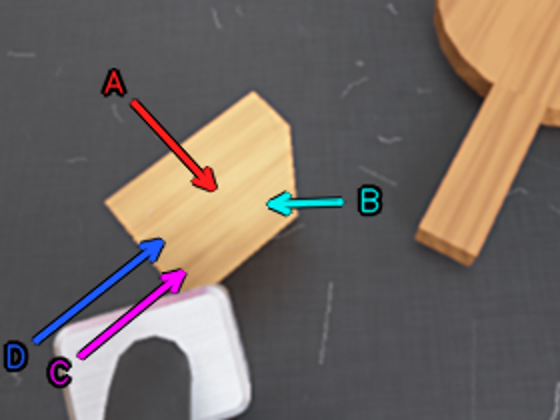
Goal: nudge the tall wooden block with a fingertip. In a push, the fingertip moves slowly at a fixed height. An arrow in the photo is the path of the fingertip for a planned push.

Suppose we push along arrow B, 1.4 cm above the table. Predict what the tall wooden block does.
It slides, and turns counterclockwise by about 15° (seen from above).
